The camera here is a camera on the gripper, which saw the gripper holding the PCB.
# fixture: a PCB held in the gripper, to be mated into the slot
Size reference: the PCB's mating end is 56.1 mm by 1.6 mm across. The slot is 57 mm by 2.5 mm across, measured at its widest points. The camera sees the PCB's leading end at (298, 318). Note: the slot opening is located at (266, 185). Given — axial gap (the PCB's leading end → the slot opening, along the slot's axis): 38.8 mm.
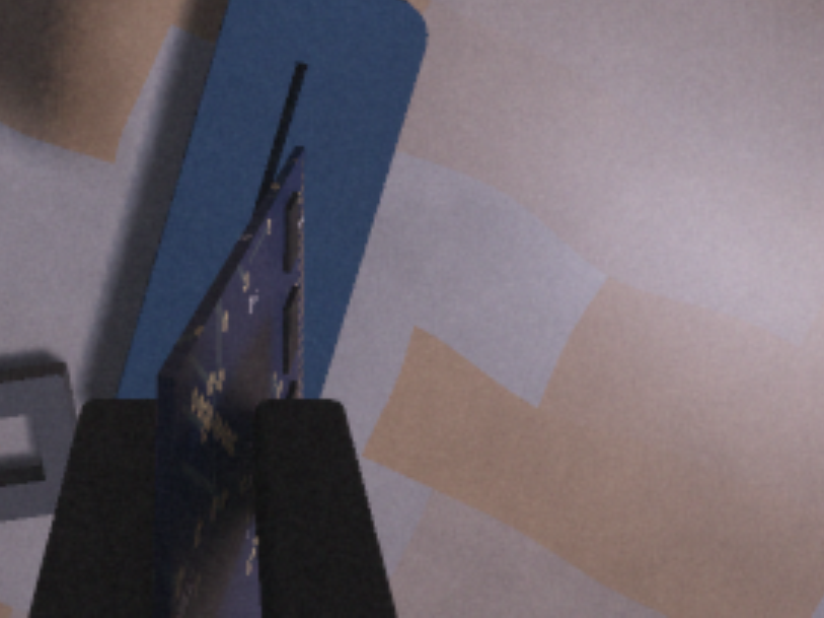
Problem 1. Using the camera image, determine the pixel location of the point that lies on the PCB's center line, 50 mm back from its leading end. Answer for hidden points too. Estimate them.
(201, 606)

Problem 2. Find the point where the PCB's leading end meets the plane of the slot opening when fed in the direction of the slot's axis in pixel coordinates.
(281, 200)

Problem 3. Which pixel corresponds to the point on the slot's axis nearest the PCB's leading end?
(278, 297)

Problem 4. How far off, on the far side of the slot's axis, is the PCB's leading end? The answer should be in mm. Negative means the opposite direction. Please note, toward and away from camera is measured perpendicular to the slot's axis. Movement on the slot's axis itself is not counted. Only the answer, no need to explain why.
+3.9

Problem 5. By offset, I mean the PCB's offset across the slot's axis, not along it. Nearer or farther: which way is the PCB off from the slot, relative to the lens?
Farther

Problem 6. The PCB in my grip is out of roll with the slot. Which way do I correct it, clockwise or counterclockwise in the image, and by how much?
Clockwise, by 16°.

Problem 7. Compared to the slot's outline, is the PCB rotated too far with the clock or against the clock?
against

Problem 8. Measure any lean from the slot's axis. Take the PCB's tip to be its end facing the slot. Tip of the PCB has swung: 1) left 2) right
2

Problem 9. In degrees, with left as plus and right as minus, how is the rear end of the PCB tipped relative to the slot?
+15°

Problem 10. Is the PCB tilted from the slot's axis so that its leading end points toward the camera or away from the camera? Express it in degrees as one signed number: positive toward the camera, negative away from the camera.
-7
